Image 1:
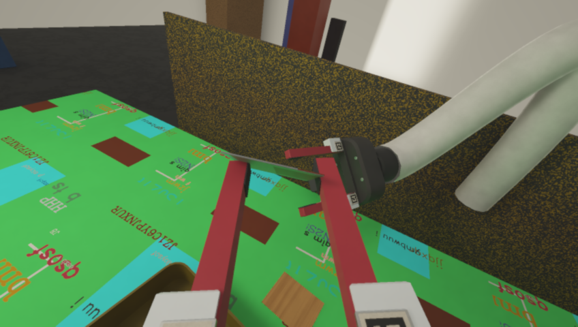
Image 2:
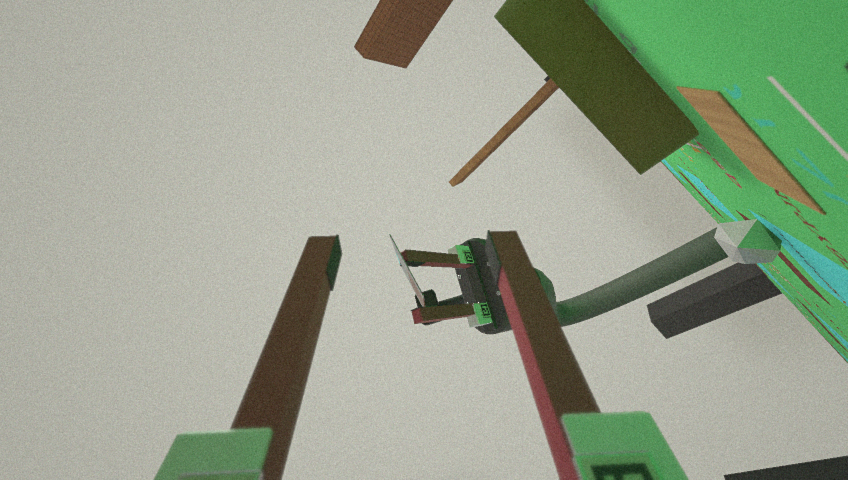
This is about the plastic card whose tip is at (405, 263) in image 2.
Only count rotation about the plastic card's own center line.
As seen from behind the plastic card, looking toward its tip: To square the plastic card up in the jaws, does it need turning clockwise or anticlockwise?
anticlockwise
